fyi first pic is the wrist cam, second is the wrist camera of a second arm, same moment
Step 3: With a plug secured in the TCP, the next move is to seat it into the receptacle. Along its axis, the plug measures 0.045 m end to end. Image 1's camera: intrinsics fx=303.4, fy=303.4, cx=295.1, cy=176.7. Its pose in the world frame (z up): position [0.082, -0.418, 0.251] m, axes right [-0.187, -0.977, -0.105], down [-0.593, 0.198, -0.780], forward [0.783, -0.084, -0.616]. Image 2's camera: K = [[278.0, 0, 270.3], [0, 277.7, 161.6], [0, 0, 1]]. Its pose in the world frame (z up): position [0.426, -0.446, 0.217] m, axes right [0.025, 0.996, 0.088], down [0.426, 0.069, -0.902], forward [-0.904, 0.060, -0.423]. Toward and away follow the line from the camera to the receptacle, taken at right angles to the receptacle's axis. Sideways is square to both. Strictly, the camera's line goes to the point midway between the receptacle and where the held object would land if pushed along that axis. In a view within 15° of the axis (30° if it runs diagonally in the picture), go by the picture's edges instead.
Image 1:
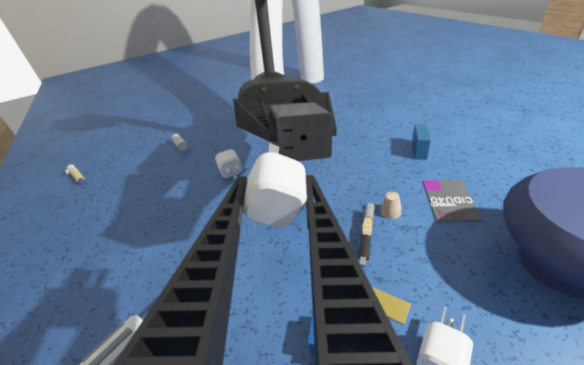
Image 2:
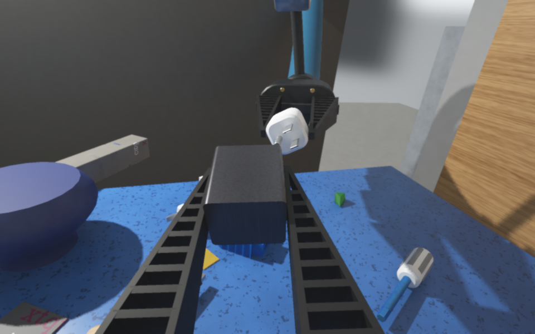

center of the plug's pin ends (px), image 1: [277, 156]
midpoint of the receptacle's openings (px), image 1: [295, 138]
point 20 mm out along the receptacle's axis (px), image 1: [300, 146]
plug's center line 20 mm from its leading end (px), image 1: [276, 177]
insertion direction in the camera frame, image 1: [-0.18, -0.38, 0.91]
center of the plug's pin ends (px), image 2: [284, 142]
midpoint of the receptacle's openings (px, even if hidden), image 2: [261, 165]
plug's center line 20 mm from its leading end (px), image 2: [287, 134]
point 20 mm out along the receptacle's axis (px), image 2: [261, 146]
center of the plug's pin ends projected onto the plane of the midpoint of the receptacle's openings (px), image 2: [287, 167]
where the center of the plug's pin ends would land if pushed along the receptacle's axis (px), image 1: [272, 143]
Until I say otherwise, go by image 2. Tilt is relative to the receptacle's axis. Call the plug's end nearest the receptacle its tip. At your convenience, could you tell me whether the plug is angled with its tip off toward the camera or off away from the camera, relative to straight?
Toward
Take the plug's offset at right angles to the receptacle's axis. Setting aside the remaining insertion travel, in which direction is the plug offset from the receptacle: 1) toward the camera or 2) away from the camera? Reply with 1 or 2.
2
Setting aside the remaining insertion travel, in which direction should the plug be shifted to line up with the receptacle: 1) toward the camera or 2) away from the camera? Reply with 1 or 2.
1
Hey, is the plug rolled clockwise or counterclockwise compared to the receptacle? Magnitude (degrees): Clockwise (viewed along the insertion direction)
27° clockwise
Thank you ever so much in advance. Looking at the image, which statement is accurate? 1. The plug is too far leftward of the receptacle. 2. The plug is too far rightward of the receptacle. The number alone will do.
2
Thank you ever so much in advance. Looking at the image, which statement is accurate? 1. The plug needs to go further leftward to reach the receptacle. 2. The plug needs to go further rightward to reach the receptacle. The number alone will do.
1
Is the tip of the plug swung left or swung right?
It's swung left.
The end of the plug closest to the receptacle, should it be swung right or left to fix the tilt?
It should be swung right.
